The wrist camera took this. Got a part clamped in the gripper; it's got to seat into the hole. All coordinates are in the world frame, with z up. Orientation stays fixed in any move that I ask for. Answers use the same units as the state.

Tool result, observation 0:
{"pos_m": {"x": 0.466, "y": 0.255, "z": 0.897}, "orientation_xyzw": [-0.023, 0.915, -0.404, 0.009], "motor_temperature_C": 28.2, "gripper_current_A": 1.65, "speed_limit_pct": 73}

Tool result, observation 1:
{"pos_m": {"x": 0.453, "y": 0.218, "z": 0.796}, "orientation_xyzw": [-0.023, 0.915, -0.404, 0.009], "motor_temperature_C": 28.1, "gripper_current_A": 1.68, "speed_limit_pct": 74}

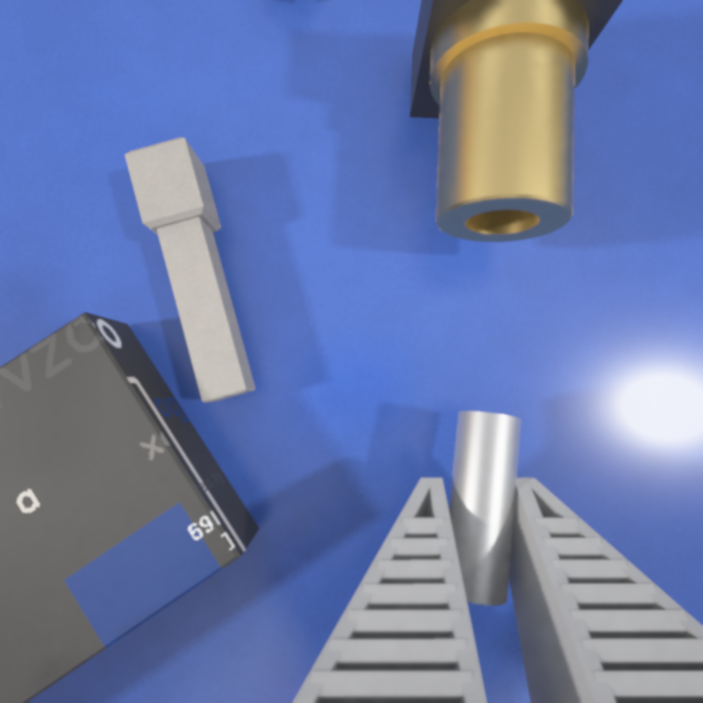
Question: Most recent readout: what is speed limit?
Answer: 74%

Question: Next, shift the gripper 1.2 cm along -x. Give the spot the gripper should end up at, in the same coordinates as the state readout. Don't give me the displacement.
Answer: {"x": 0.441, "y": 0.218, "z": 0.796}
